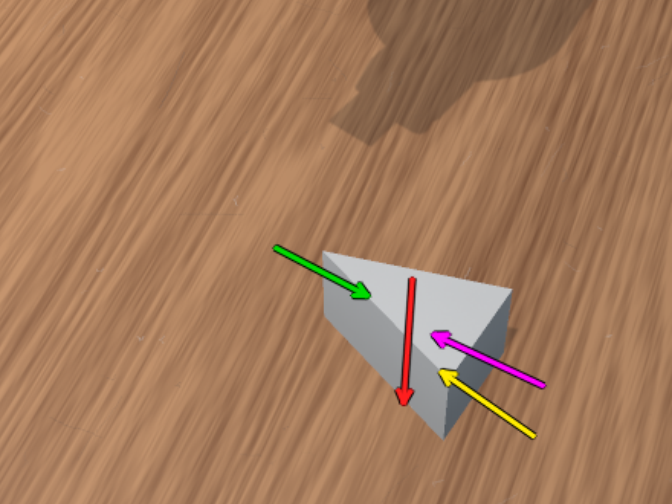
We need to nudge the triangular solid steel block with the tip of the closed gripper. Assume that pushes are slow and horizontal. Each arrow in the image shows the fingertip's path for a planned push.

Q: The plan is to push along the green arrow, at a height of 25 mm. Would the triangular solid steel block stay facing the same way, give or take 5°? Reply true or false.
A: true
